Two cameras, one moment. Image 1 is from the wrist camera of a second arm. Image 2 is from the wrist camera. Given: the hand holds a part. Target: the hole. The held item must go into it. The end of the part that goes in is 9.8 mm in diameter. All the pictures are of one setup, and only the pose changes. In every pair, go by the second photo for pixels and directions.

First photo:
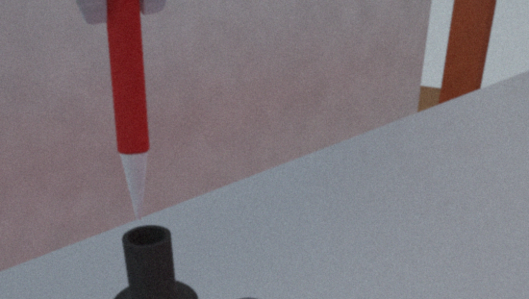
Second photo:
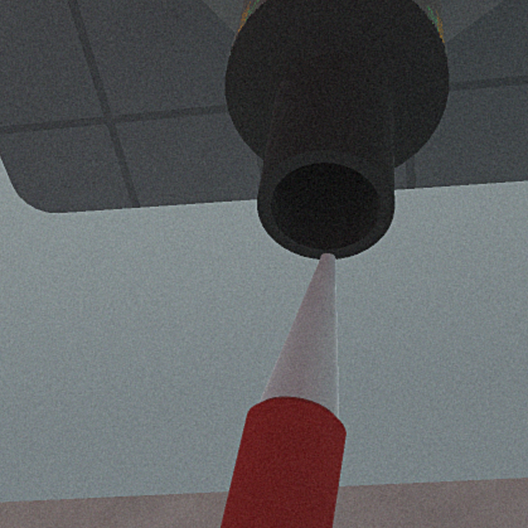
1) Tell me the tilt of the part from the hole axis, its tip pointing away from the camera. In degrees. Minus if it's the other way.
-9
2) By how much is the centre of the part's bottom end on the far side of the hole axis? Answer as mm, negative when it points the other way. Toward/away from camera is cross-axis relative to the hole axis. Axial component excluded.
4
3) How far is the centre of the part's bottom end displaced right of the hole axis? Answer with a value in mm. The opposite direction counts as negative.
1
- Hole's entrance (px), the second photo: (324, 207)
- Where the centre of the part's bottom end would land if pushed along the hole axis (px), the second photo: (330, 231)

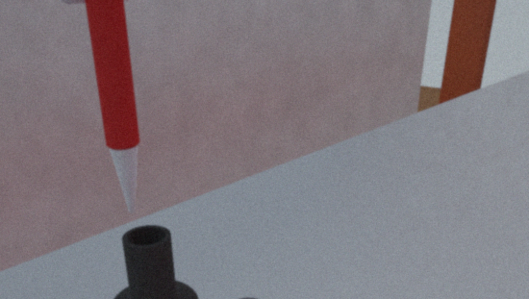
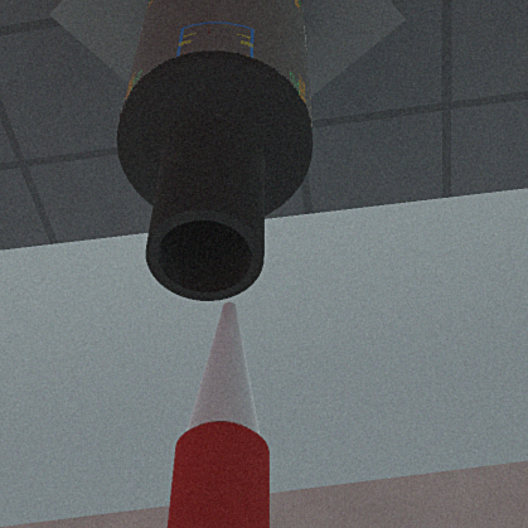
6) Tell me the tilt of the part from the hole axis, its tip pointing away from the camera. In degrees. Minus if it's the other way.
0
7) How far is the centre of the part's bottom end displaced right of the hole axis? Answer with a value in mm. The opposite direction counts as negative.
4
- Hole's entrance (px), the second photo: (204, 257)
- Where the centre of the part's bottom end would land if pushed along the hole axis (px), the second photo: (232, 258)
